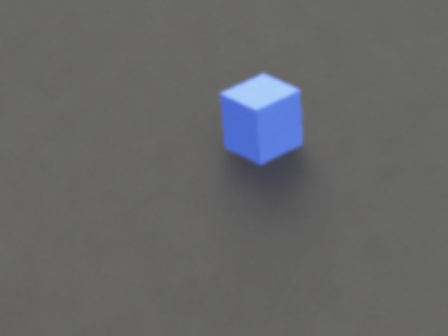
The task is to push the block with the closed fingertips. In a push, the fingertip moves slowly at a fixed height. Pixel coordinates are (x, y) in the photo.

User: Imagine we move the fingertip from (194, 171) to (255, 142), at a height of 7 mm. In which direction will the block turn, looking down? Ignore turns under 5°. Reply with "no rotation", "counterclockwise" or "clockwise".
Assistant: counterclockwise
